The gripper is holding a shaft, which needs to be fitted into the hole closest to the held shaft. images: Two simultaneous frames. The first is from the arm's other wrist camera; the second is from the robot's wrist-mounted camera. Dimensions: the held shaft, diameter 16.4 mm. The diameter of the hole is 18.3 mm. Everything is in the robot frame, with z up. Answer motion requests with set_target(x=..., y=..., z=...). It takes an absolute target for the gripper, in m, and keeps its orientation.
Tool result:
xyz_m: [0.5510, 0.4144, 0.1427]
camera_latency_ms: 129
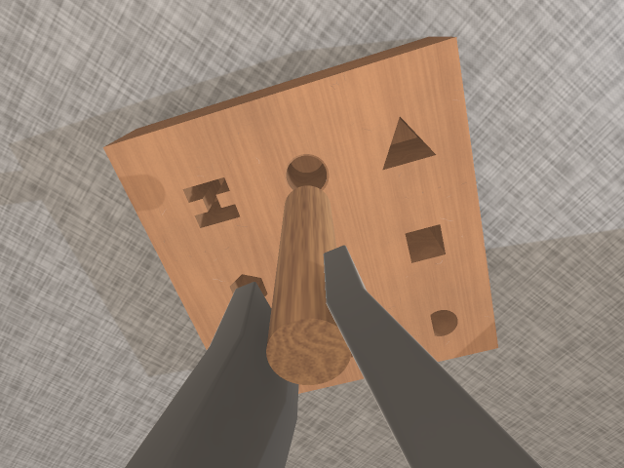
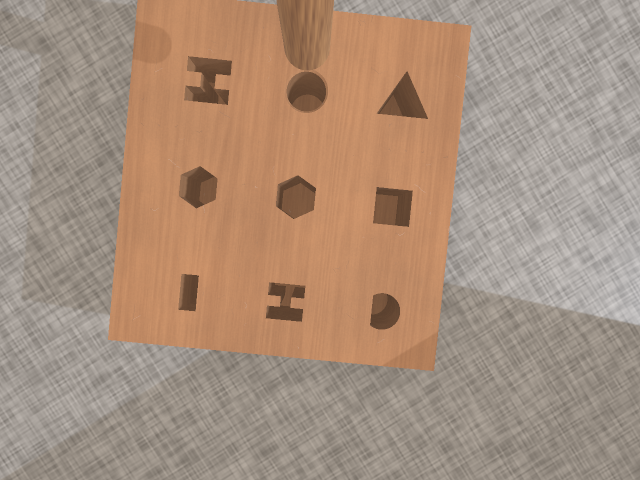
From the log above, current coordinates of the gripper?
[0.5510, 0.4144, 0.1427]

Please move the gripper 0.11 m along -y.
set_target(x=0.5510, y=0.3044, z=0.1427)
